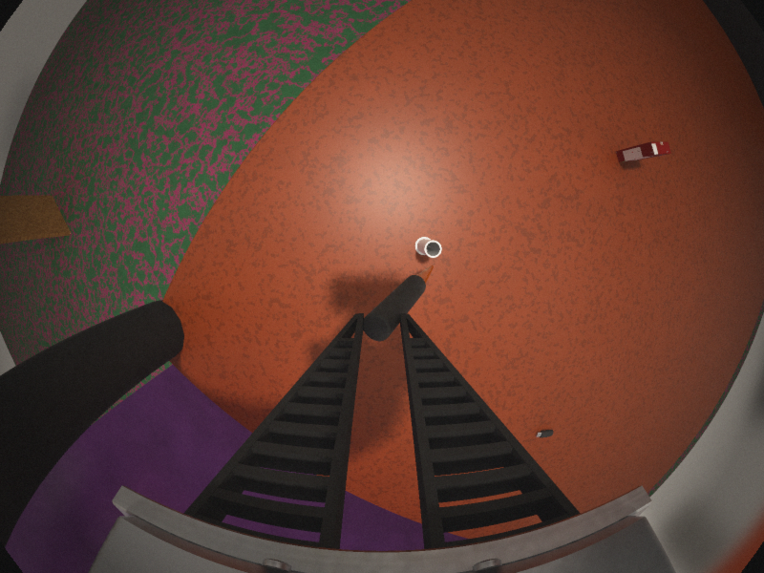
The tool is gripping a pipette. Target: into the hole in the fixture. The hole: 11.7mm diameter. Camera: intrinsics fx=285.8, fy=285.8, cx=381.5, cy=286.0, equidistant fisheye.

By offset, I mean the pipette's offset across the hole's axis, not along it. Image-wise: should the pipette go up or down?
Up

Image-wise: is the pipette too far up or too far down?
Too far down

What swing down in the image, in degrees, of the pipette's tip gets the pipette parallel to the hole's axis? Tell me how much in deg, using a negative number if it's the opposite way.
8

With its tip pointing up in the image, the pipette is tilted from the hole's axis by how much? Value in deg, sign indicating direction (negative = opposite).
8
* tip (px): (432, 266)
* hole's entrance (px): (433, 249)
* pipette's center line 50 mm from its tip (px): (415, 285)
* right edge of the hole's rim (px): (440, 249)
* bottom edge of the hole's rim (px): (433, 256)
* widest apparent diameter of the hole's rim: 14 px
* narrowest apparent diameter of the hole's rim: 14 px
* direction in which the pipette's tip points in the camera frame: [0.39, -0.31, 0.87]

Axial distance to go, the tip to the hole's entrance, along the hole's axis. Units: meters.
Unclear when looking along the axis: about 0.000 to 0.005 m. A side view would help.
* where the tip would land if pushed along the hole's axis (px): (432, 266)
